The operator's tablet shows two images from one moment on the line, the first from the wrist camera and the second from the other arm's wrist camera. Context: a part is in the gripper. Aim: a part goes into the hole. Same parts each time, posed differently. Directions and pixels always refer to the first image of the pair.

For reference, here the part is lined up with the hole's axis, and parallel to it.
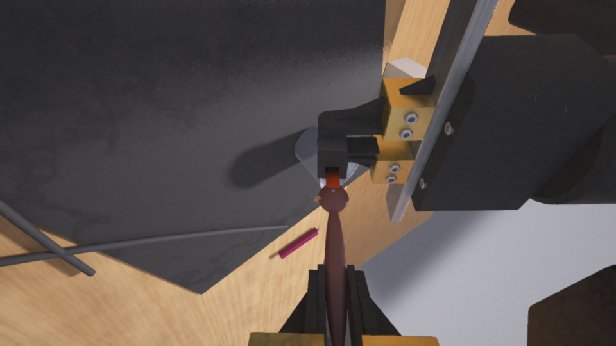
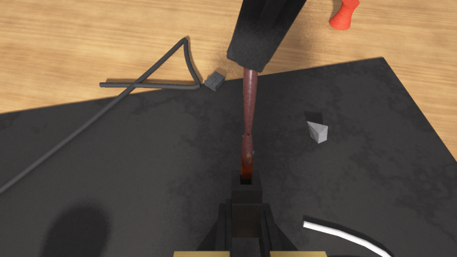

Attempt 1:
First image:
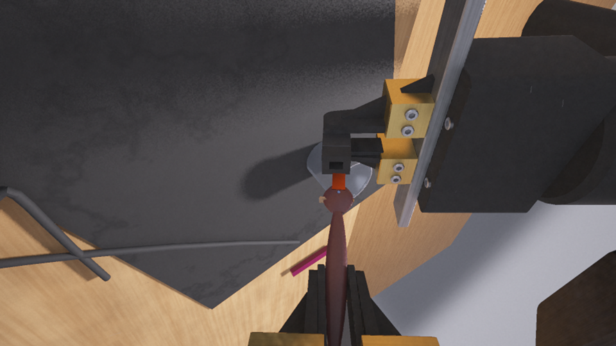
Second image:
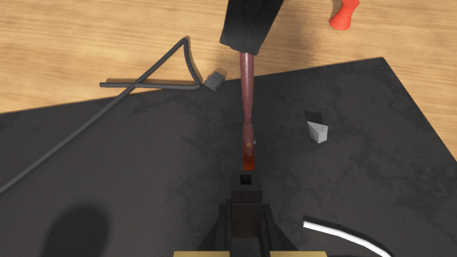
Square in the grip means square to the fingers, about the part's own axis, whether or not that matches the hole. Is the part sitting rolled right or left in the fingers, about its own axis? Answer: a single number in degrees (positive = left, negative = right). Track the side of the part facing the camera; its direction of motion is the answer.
0
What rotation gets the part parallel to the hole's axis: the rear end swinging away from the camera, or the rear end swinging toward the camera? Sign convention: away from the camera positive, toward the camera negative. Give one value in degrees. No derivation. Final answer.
-3
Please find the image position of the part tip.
(338, 176)
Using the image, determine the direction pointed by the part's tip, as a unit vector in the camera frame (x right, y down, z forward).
[0.09, -0.76, 0.65]
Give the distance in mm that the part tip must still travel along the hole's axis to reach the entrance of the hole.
6.7 mm

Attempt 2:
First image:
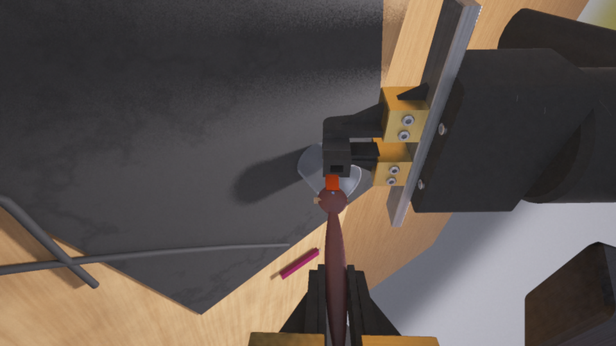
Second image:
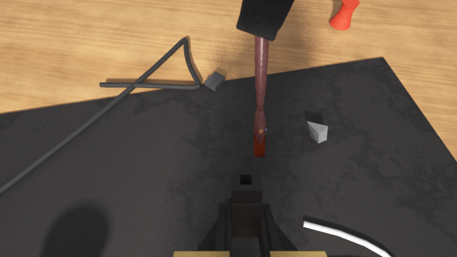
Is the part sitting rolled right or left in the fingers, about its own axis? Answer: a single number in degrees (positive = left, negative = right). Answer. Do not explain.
-4
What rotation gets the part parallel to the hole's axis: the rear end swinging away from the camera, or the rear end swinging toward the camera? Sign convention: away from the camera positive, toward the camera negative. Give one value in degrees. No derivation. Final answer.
-2
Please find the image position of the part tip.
(331, 177)
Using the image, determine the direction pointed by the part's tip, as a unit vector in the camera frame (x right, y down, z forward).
[0.02, -0.74, 0.67]
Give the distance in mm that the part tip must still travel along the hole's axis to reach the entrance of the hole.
9.7 mm

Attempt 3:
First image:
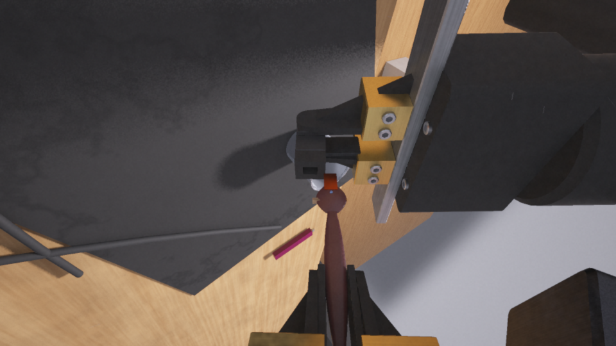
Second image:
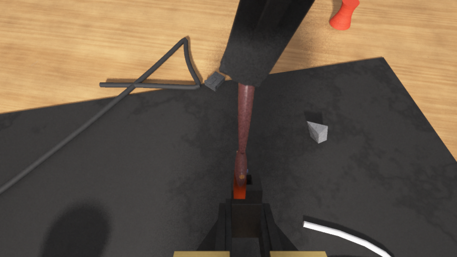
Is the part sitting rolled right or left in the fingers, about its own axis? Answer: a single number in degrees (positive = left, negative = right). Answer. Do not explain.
0
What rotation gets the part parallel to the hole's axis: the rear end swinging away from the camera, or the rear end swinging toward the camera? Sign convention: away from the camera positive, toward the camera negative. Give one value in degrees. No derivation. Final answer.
2
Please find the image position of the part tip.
(329, 176)
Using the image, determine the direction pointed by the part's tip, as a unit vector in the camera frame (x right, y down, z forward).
[0.00, -0.75, 0.66]
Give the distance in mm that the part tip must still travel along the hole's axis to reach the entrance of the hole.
0.3 mm
